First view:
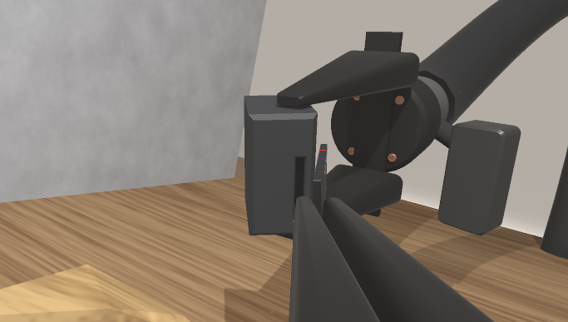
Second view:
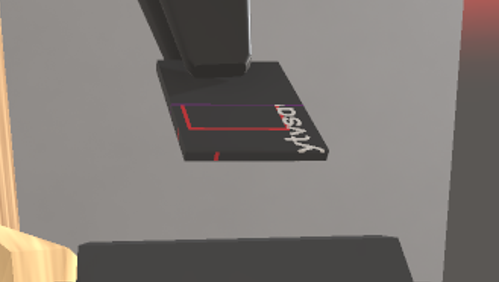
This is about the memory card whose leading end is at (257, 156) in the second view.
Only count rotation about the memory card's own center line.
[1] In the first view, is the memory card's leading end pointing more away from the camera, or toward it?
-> away
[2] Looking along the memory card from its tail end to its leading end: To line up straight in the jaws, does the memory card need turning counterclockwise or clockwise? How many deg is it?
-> clockwise, 5°
